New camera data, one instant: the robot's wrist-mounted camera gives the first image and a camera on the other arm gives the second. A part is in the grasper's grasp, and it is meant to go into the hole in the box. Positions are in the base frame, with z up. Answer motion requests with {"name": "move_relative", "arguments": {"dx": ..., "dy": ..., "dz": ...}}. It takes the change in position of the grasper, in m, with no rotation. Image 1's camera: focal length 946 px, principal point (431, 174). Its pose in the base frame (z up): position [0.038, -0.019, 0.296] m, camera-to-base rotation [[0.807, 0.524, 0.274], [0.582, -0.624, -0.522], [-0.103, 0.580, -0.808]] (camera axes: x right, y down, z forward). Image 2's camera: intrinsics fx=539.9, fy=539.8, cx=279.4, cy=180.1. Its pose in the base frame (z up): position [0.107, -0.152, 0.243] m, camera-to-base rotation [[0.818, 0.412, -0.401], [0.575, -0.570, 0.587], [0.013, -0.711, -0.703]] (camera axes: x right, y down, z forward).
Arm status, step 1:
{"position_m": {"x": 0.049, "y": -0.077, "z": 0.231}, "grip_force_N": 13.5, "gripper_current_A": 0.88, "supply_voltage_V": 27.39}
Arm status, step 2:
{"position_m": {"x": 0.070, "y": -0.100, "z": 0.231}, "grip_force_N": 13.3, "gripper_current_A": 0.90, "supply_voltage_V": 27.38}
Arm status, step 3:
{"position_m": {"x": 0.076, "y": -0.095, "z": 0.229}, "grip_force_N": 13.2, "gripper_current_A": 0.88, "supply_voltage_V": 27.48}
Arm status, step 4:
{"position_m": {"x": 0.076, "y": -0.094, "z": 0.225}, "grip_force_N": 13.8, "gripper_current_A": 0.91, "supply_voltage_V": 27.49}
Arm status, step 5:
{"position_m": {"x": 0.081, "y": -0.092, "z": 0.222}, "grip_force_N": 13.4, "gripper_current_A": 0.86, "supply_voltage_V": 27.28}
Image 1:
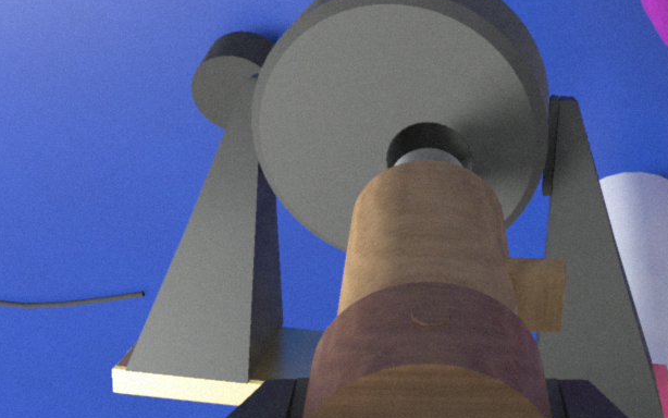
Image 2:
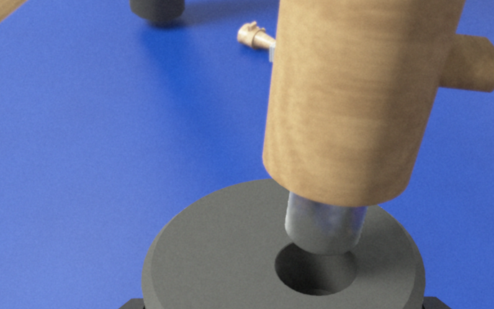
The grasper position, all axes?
{"x": 0.081, "y": -0.092, "z": 0.222}
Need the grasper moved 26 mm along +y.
{"name": "move_relative", "arguments": {"dx": 0.000, "dy": 0.026, "dz": 0.000}}
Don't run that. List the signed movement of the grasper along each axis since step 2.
{"x": 0.011, "y": 0.008, "z": -0.009}
